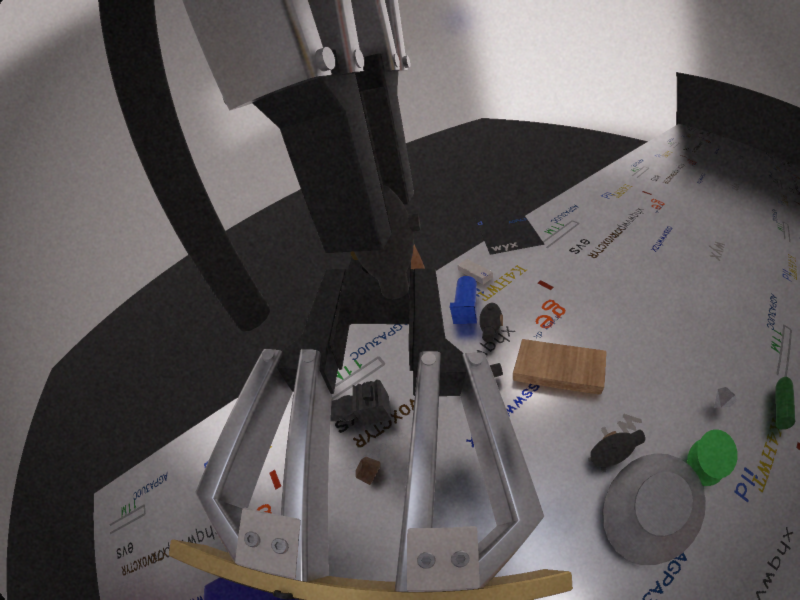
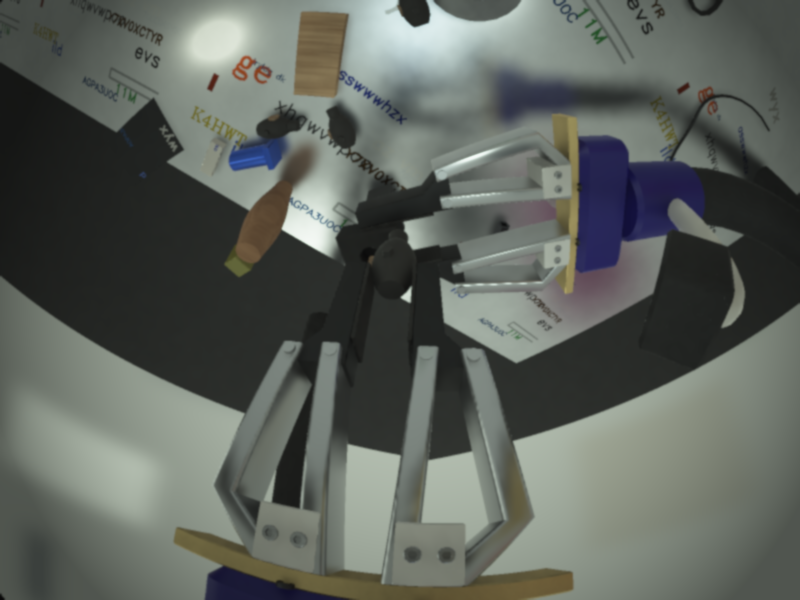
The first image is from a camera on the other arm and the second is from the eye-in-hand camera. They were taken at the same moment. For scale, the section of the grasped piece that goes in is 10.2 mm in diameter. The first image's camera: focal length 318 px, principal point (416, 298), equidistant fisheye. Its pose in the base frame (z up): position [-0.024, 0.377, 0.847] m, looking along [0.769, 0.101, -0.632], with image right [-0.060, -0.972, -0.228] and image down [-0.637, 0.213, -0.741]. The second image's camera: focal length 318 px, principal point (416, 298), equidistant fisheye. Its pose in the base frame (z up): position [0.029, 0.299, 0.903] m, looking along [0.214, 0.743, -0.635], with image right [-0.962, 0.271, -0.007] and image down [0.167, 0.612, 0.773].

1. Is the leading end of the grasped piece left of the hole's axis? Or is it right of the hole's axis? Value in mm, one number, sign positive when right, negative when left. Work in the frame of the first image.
7
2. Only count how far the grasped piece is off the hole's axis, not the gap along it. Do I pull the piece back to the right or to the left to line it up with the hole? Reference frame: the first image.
left
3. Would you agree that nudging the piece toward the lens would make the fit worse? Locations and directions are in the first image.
Yes
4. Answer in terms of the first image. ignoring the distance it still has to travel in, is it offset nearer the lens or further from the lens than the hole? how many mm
nearer the lens, 19 mm
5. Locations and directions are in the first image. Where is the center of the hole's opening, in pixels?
(375, 265)
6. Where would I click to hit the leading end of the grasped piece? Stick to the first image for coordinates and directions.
(395, 290)
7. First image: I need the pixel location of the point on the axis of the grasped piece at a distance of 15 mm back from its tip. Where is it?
(386, 256)
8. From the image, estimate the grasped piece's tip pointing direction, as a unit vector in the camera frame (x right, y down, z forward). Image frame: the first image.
[0.16, 0.76, 0.62]
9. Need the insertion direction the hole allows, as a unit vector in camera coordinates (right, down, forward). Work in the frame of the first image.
[0.00, 0.77, 0.64]
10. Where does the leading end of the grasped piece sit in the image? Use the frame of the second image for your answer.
(398, 236)
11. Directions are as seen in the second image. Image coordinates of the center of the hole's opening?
(370, 257)
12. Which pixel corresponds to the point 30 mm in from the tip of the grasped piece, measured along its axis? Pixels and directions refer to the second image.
(392, 277)
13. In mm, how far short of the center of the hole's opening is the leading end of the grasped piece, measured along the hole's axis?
1 mm
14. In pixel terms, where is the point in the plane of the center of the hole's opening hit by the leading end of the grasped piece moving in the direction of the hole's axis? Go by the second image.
(398, 236)
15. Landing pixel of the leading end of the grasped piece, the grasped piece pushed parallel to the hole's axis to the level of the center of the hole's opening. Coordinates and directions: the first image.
(395, 292)
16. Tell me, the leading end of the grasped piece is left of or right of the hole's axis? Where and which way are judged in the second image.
right
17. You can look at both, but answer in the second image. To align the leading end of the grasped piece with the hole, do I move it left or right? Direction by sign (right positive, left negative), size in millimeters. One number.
-11
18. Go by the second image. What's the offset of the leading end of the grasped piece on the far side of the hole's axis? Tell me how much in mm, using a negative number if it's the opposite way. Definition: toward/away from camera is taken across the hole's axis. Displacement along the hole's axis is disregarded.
-17
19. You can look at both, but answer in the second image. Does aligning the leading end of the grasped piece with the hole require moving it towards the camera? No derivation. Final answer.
no
